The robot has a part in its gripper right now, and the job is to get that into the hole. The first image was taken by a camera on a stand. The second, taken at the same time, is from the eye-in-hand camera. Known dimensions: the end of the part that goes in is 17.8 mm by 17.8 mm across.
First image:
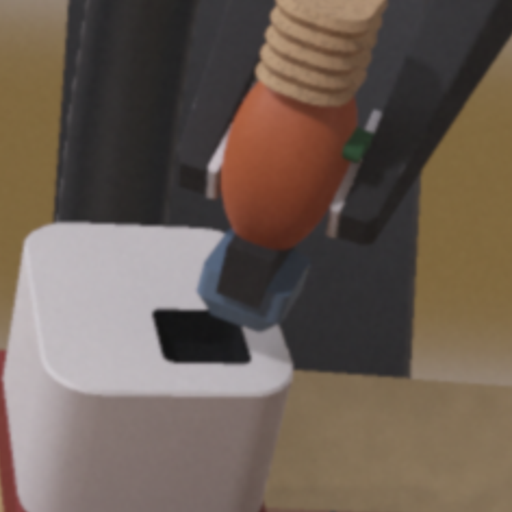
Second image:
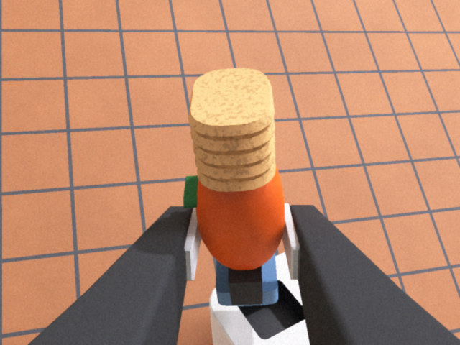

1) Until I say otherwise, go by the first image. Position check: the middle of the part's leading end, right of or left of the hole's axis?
right
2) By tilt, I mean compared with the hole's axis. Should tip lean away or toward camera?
away
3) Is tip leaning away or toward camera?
toward
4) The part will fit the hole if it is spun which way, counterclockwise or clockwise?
counterclockwise
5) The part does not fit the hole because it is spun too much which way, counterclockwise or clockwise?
clockwise
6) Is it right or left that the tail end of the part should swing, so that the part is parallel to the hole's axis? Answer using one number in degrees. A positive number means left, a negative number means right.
3
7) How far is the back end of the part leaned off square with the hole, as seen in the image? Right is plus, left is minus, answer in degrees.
3°
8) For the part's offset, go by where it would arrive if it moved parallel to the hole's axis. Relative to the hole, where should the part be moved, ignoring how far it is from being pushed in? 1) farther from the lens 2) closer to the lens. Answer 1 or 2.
1
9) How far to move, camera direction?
1.5 mm away from the camera.
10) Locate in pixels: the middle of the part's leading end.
(244, 309)
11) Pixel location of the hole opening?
(201, 336)
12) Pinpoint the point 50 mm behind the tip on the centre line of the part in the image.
(308, 86)
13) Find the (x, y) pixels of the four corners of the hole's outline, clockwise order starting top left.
(150, 307), (236, 310), (254, 364), (163, 363)
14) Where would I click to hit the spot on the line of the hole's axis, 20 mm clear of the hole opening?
(219, 251)
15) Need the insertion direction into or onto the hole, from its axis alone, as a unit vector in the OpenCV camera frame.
[-0.22, 0.88, 0.42]
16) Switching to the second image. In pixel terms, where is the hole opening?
(271, 307)
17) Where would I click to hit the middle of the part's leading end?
(248, 290)
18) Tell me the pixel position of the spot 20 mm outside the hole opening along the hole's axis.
(272, 266)
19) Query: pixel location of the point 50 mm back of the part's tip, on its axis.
(236, 165)
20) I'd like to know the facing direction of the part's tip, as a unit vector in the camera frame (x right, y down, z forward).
[0.08, 0.76, 0.64]
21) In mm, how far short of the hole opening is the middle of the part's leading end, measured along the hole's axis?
9.1 mm
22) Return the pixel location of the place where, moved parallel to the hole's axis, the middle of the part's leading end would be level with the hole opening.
(248, 308)
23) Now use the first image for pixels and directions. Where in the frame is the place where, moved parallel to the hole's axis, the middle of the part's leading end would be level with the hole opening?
(235, 347)
